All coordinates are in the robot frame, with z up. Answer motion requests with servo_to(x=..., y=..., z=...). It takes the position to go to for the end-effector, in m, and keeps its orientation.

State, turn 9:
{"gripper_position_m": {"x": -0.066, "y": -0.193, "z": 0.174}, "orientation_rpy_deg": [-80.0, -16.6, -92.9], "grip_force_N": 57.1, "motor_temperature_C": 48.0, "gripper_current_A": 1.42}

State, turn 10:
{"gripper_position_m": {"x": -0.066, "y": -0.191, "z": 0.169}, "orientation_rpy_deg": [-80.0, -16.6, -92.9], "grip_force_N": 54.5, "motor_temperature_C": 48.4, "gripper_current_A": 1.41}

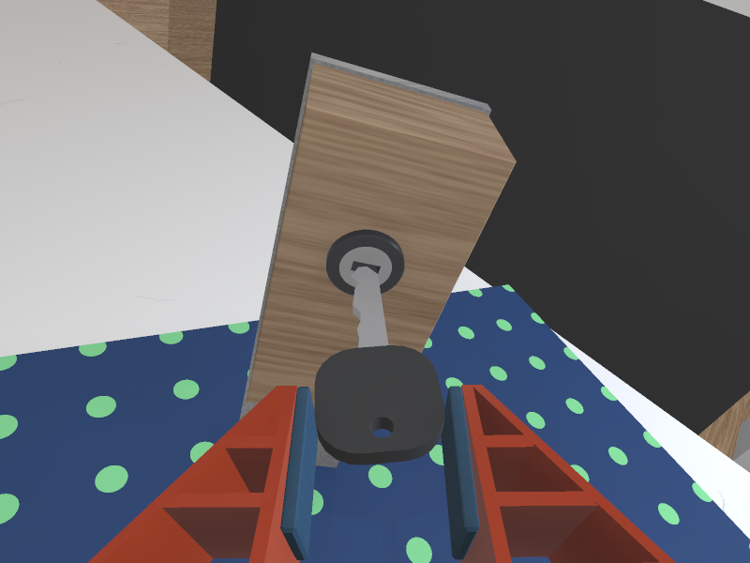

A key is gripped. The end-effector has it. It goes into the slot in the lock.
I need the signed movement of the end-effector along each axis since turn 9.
{"x": 0.000, "y": 0.002, "z": -0.005}
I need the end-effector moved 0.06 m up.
servo_to(x=-0.066, y=-0.191, z=0.229)
